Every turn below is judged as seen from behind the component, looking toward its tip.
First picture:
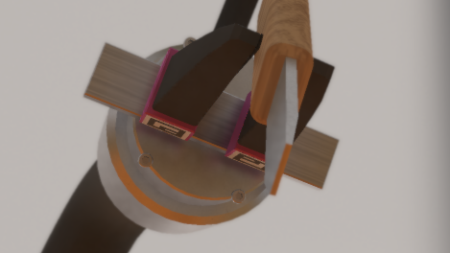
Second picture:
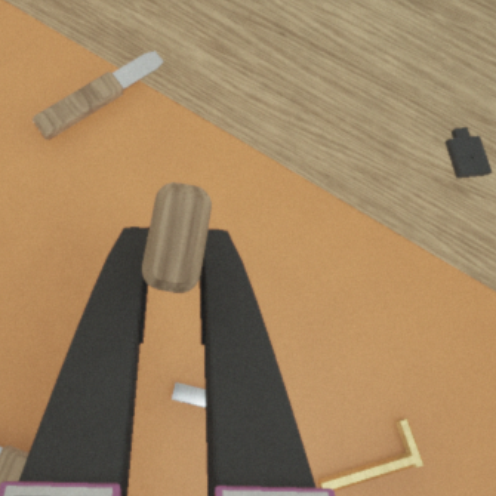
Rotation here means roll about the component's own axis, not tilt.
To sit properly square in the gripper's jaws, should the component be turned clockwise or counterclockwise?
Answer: counterclockwise
